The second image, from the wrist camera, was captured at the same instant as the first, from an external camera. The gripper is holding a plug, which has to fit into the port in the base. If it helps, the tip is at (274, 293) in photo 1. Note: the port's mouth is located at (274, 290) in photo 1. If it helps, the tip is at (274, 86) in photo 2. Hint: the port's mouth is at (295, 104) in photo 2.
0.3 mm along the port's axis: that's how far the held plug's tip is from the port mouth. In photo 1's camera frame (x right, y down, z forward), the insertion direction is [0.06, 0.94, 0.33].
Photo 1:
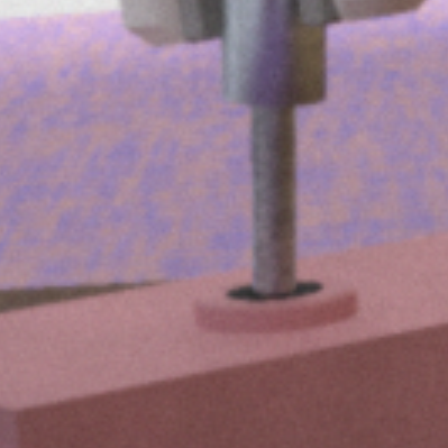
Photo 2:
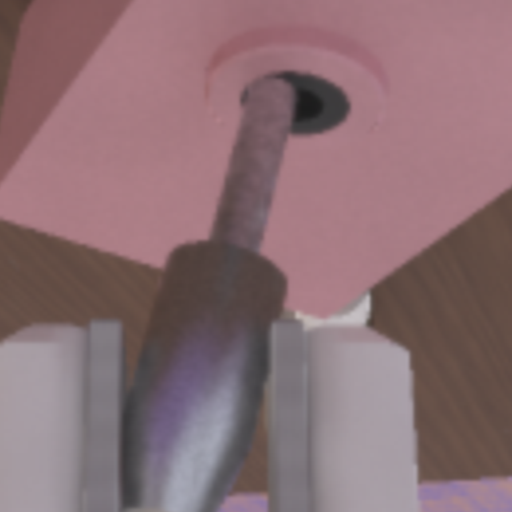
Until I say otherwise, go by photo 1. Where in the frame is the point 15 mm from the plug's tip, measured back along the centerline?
(274, 129)

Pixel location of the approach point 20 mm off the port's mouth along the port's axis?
(253, 70)

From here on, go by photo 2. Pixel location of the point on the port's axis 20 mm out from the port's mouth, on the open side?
(277, 319)

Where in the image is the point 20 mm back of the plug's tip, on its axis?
(220, 298)

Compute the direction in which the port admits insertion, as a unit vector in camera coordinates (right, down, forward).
[0.10, -0.91, 0.39]

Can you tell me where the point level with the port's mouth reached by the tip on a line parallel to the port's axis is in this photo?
(274, 83)

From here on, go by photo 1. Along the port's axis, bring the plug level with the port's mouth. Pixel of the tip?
(274, 297)

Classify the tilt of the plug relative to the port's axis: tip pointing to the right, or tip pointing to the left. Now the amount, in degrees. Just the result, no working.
5.2° left

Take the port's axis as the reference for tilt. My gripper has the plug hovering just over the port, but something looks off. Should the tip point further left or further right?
Further right.

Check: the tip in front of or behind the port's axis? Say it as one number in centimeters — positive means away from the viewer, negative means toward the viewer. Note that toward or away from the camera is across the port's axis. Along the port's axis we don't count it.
-0.3

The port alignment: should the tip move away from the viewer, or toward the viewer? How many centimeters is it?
0.3 cm away

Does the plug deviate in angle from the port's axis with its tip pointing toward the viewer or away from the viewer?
away

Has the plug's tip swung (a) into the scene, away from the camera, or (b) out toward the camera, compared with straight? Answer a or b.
a

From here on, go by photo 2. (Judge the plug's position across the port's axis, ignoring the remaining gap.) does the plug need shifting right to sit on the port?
yes

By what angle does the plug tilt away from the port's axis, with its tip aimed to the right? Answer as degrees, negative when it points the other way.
7.1

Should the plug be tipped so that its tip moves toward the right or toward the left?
Its tip should move toward the left.
